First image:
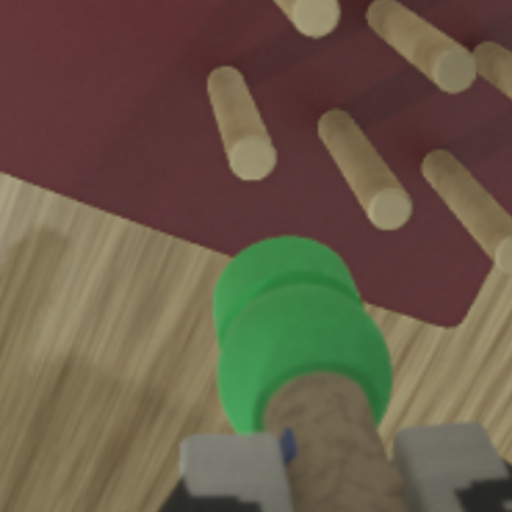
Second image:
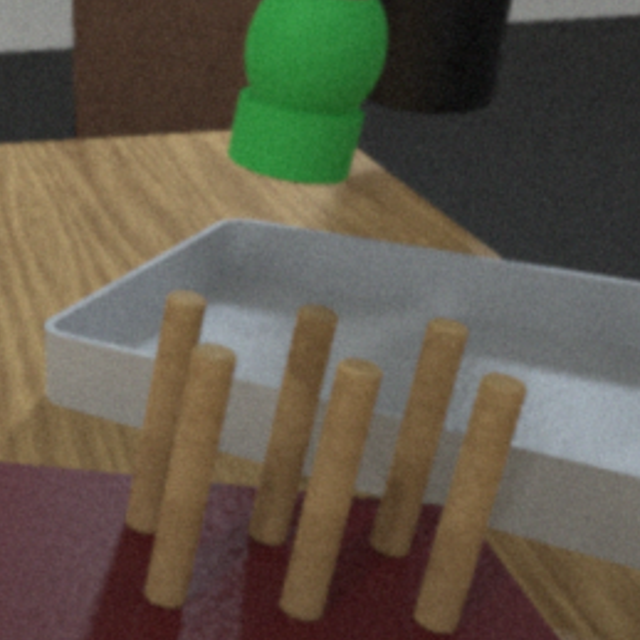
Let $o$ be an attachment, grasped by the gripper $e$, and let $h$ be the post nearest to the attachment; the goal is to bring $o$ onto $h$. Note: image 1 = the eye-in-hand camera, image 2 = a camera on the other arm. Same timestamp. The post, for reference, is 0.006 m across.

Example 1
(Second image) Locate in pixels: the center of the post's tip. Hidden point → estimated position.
(215, 350)

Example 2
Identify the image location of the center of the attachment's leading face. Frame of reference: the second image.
(286, 166)

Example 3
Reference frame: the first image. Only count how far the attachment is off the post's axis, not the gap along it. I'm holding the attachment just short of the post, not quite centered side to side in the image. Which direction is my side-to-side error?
Leftward.

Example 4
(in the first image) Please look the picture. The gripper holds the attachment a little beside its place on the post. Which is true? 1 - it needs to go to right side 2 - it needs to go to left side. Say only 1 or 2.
1

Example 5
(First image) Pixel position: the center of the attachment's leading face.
(283, 299)

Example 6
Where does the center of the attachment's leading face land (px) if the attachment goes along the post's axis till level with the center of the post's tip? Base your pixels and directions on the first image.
(253, 205)

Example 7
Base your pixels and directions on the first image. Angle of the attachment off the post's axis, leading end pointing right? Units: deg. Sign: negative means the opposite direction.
1

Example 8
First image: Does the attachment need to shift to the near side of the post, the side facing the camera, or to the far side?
near

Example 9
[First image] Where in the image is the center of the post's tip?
(253, 159)

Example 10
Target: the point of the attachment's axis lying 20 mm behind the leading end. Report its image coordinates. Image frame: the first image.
(313, 405)

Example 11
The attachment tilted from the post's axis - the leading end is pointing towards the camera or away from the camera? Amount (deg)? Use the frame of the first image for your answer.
2 deg towards

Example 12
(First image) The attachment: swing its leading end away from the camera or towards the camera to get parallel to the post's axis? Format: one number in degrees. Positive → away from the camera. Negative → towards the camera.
2

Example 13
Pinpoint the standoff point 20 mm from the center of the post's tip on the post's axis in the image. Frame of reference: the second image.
(244, 209)

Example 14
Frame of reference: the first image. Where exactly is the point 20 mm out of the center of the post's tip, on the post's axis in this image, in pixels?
(274, 217)

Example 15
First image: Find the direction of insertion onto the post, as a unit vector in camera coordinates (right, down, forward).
[-0.01, -0.19, 0.98]

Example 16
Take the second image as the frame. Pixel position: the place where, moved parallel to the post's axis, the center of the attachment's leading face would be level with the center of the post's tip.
(243, 369)

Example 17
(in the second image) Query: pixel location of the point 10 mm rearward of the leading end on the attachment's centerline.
(305, 87)
